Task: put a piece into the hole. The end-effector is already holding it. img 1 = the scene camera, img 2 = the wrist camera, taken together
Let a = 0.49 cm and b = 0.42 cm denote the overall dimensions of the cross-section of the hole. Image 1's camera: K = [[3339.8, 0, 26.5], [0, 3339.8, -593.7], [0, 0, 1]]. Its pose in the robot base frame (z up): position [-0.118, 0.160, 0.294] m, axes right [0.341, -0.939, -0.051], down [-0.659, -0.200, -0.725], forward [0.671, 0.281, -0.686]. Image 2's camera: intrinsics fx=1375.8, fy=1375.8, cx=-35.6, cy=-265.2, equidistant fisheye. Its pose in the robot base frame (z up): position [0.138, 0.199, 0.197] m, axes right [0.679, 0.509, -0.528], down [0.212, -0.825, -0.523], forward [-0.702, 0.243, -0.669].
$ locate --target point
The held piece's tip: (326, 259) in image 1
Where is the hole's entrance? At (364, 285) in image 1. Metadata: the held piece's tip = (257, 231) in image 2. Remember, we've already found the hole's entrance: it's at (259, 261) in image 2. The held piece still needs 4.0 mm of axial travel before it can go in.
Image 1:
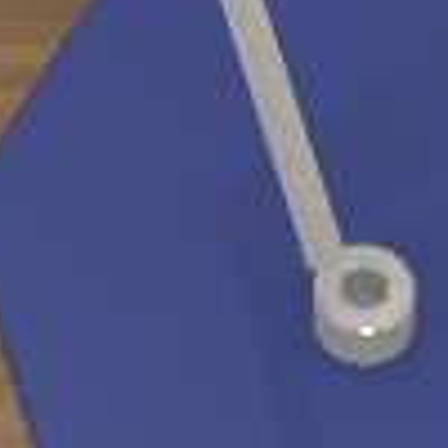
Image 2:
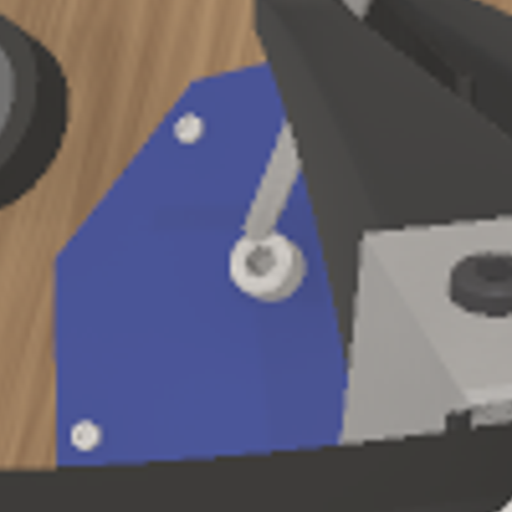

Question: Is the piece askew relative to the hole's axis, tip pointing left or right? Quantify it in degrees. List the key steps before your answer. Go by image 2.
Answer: Tip at (257, 231)
20 mm back along its center line: (283, 169)
If it were straight, that would be at (202, 196)
The difference has a component of 75.3 px right
At about 7.25 px/mm, that's 75.3 / 7.25 = 10.4 mm
Its rear end leans asin(10.4 / 20) = 31° that way, so its tip points left
Answer: left, 31 degrees

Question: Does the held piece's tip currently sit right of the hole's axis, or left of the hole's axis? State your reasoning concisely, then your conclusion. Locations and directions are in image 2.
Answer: Tip at (257, 231), hole at (259, 261)
Gap along the axis ≈ 4.0 mm
Pushed straight in, it lands at (267, 237)
Its miss has a component of 9.9 px right
Scale that way ≈ 6.55 px/mm
Offset = 9.9 / 6.55 = 1.5 mm
Answer: right

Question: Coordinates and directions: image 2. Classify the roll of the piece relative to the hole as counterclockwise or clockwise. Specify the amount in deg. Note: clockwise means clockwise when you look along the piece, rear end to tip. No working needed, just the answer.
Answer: counterclockwise, 13 degrees

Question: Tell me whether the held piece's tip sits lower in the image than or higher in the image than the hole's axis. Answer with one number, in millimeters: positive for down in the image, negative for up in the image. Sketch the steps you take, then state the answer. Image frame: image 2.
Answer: Tip at (257, 231), hole at (259, 261)
Gap along the axis ≈ 4.0 mm
Pushed straight in, it lands at (267, 237)
Its miss has a component of 21.4 px up in the image
Scale that way ≈ 6.49 px/mm
Offset = 21.4 / 6.49 = 3.3 mm
Answer: -3.3

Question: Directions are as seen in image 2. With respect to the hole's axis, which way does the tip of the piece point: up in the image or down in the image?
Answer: down
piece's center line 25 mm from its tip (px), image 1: (251, 28)
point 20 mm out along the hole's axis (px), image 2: (206, 229)
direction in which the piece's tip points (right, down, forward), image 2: [0.01, 0.70, 0.71]
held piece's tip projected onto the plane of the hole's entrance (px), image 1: (326, 282)

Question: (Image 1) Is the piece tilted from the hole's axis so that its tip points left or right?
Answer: right

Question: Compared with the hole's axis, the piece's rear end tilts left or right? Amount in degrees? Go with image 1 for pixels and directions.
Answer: left, 18 degrees
